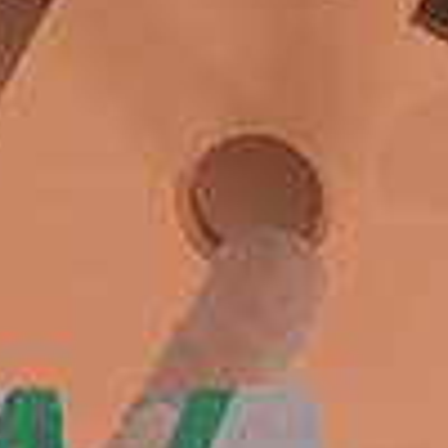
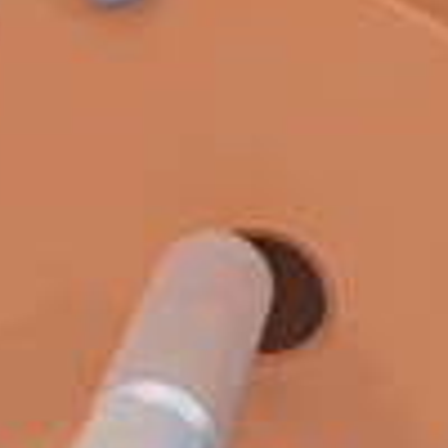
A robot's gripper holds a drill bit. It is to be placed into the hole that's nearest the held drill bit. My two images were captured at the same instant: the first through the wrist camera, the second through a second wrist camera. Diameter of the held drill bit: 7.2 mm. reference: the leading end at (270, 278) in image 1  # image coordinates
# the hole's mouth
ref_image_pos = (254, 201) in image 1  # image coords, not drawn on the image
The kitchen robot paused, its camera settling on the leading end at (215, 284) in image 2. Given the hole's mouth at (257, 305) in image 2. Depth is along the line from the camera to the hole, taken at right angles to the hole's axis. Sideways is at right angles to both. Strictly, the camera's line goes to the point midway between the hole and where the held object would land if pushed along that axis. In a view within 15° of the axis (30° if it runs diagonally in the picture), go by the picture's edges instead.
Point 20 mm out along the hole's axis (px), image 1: (209, 298)
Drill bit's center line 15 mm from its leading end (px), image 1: (229, 357)
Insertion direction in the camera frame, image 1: [0.00, -0.27, 0.96]
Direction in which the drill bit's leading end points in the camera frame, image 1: [0.03, -0.27, 0.96]
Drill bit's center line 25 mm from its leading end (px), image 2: (163, 411)
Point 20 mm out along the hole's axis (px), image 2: (212, 403)
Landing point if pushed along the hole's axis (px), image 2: (229, 257)
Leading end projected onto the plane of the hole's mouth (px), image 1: (283, 249)
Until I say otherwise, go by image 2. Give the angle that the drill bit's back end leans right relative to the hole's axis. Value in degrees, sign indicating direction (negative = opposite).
2
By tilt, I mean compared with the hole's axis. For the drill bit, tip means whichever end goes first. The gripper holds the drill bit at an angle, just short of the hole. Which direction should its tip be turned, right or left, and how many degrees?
Right, 2 degrees
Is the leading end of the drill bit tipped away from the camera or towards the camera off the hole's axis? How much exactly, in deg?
Away, 1 deg
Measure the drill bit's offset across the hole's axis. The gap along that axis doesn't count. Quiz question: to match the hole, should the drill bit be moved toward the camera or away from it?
Away from it
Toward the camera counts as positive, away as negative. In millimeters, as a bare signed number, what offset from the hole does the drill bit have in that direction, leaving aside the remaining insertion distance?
2.0
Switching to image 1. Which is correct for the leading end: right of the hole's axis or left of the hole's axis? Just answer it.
Right
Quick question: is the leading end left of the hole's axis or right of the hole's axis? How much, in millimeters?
Right, 2.8 mm
